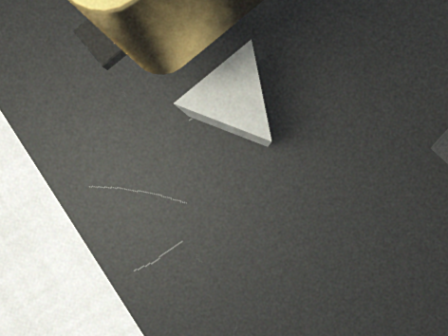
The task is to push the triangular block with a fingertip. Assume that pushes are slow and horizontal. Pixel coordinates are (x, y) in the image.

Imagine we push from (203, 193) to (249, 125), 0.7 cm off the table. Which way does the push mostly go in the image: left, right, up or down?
up

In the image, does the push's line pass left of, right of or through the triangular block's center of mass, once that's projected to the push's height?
Right of it

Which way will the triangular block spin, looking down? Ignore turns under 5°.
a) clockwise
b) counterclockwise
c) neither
b
